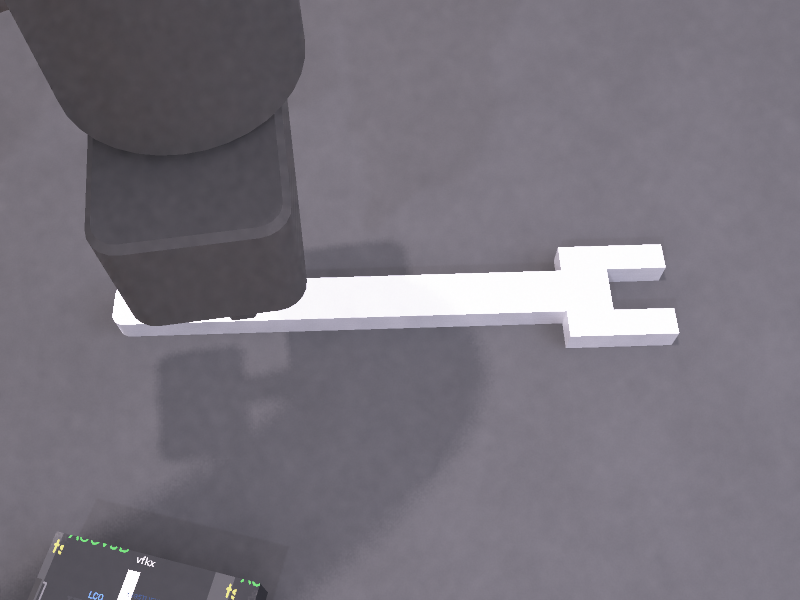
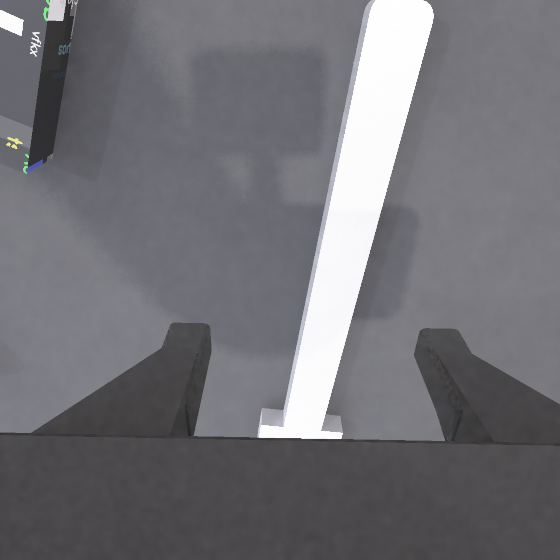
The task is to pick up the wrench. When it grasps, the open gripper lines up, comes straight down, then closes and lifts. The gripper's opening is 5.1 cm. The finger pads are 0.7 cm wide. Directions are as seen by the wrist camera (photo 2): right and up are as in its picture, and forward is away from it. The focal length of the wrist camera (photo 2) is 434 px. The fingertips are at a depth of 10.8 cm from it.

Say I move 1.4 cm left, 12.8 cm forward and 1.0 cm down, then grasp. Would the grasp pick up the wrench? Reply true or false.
false
